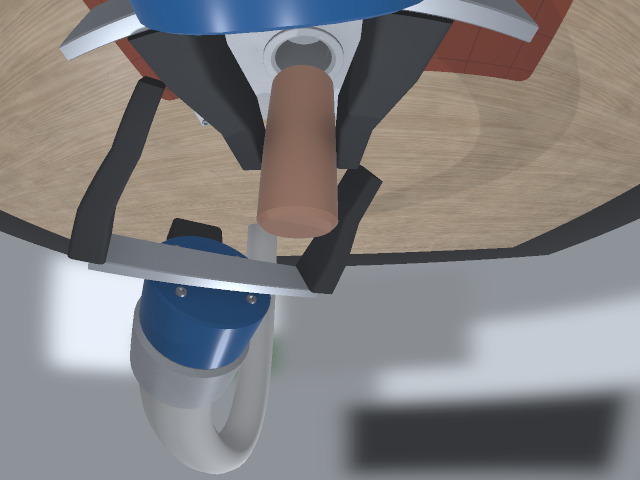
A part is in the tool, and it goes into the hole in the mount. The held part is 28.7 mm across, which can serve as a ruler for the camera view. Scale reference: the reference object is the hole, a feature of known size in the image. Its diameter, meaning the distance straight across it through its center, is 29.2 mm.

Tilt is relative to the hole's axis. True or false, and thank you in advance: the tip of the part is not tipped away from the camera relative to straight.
False
